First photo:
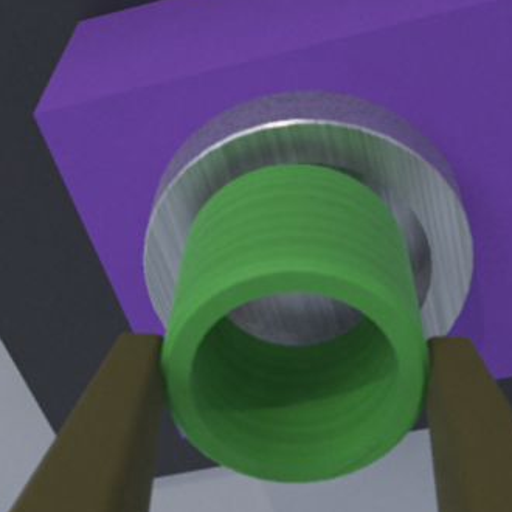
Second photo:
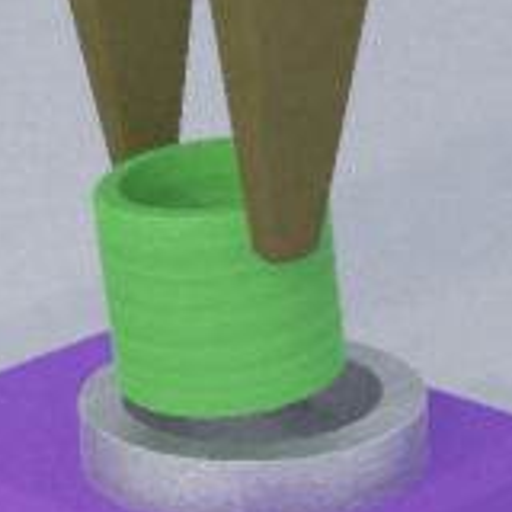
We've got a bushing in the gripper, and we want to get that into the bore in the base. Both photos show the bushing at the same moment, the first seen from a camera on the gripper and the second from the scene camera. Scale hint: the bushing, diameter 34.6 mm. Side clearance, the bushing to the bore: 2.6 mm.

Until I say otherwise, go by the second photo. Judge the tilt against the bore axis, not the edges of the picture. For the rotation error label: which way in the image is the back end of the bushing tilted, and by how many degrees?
Left, 4.9°
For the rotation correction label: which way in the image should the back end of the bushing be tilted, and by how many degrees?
Right, 4.9°
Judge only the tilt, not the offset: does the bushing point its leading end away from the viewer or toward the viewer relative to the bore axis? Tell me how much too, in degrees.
away, 2.7°
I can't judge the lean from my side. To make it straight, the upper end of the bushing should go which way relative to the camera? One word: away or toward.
away
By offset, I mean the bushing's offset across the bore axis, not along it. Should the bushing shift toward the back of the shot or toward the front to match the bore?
Toward the back
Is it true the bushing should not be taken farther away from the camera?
No
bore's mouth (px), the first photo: (308, 275)
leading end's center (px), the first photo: (295, 271)
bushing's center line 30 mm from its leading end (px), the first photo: (295, 381)
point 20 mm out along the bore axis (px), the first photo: (309, 352)
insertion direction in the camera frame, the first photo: [-0.01, -0.65, 0.76]
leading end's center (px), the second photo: (231, 366)
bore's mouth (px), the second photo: (252, 391)
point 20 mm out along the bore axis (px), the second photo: (248, 267)
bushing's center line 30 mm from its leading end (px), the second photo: (208, 180)
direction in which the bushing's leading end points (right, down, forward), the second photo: [0.13, 0.93, 0.33]
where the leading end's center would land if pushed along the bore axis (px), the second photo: (233, 402)
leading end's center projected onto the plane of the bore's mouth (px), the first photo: (295, 250)
